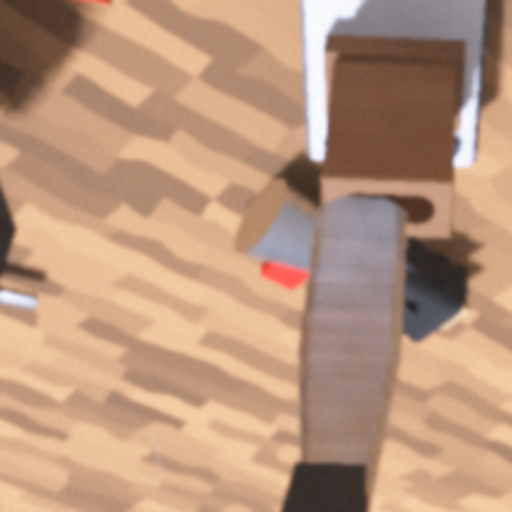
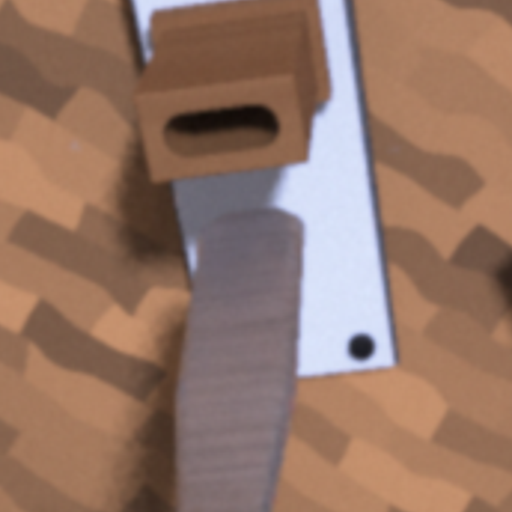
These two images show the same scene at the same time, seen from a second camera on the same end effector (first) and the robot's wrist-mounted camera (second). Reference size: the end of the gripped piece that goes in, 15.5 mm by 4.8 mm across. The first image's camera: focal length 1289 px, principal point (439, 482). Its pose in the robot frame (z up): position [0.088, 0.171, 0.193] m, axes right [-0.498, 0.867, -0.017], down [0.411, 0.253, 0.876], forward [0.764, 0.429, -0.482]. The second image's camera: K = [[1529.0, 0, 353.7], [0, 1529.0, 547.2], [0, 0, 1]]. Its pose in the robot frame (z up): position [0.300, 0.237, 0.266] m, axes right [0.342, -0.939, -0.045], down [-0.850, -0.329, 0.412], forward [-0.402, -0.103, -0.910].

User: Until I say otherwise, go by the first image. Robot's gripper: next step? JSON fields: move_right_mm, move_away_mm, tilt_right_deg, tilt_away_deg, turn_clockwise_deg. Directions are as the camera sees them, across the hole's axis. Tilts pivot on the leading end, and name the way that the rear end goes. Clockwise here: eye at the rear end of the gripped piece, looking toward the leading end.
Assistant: {"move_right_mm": 4.5, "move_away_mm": 9.7, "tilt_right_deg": 0, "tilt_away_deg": 9, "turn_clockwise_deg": 0}
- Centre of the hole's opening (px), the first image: (387, 208)
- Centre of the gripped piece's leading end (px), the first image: (362, 204)
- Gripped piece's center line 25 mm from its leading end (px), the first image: (355, 285)
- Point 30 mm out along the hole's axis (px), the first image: (381, 323)
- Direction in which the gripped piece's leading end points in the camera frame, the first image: [0.00, -0.68, 0.74]
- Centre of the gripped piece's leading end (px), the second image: (253, 217)
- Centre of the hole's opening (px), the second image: (221, 130)
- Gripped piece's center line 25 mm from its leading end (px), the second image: (244, 314)
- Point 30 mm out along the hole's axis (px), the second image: (199, 205)
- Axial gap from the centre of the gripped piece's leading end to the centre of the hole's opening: 10.9 mm
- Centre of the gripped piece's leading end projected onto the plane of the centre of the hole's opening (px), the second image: (259, 190)
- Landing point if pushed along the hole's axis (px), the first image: (365, 164)
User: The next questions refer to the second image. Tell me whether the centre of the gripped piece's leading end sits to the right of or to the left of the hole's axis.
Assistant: Right
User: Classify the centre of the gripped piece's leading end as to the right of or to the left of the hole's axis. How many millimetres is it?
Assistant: 7.6 mm right
